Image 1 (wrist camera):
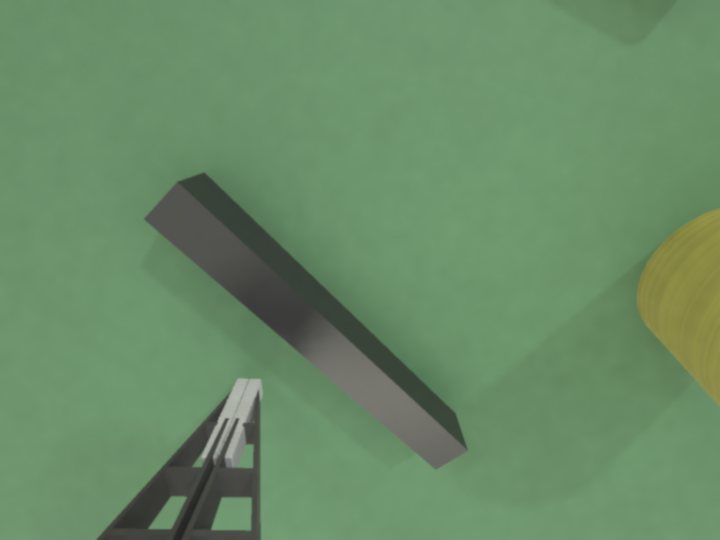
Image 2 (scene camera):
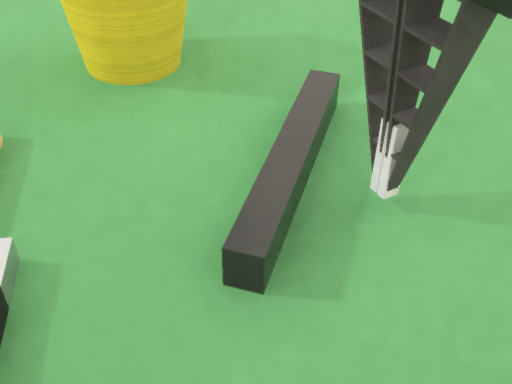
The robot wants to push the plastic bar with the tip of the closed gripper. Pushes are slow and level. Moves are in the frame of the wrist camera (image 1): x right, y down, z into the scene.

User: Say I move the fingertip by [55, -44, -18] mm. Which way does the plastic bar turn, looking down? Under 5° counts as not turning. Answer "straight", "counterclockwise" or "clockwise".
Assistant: clockwise

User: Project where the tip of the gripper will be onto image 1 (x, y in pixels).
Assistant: [380, 285]

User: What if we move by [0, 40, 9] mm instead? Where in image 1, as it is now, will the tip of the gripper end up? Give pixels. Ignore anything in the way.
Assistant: [256, 466]
